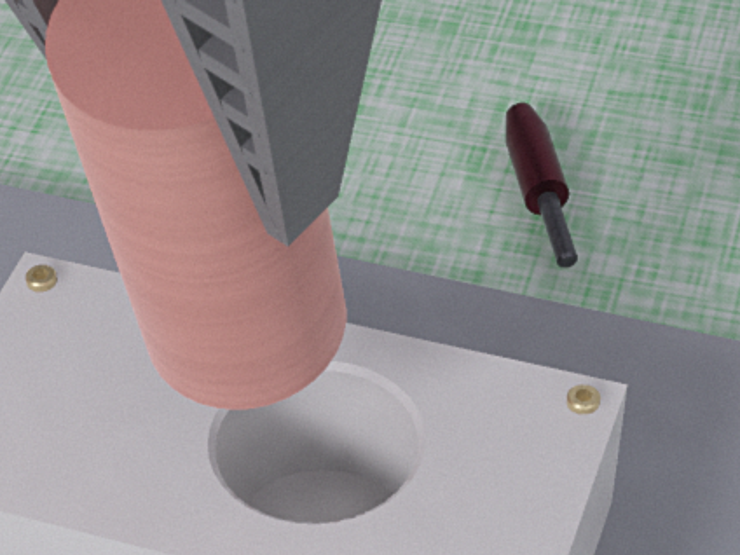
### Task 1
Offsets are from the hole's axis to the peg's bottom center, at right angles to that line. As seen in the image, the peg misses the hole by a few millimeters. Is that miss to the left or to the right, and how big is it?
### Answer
To the left, 9 mm
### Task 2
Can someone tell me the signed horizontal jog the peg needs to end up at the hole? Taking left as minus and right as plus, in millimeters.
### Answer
+9 mm
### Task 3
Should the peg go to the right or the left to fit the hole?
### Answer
It should go to the right.
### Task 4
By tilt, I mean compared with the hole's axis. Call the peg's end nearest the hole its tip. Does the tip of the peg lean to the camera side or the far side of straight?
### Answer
It leans to the far side, by 10.6°.
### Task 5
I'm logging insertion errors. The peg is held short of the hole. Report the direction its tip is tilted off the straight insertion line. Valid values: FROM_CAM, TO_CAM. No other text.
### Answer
FROM_CAM
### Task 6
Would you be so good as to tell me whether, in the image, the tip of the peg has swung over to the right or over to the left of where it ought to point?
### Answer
It has swung 5.3° over to the right.
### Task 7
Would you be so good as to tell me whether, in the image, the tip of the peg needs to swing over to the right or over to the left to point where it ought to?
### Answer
It needs to swing 5.3° over to the left.
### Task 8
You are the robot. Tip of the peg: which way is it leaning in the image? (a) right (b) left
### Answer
a
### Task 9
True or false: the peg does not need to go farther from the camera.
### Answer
True
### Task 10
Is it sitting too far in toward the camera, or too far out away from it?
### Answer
Too far out away from it
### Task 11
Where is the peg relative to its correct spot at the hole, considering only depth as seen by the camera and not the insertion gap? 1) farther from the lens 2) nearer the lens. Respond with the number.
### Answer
1
